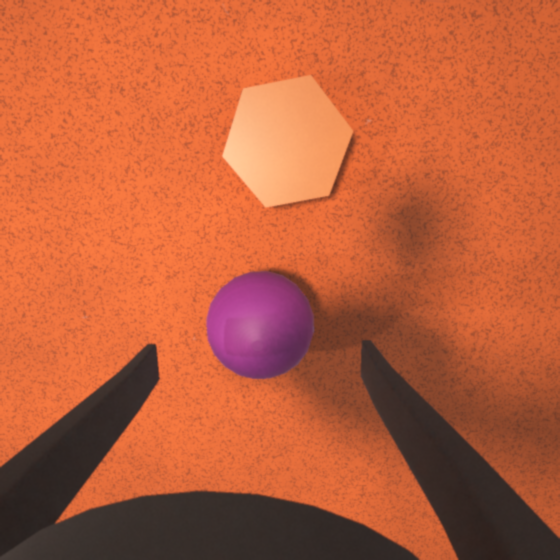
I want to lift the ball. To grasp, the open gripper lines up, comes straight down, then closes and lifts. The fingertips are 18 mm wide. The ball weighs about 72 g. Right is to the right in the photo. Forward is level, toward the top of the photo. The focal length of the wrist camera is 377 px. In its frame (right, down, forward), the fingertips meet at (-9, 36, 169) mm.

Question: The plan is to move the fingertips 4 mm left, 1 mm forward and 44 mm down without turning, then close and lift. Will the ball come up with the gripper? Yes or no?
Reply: Yes

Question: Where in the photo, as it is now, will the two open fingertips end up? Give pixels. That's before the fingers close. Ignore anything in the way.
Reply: (175, 325) and (336, 323)

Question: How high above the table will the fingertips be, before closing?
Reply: 35 mm

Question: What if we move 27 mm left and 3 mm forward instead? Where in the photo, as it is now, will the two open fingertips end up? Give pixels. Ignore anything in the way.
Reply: (96, 356) and (300, 352)

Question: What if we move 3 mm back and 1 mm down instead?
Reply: (159, 367) and (359, 363)

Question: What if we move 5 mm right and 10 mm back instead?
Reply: (170, 381) and (370, 378)

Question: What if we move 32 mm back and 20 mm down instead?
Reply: (174, 401) and (349, 398)
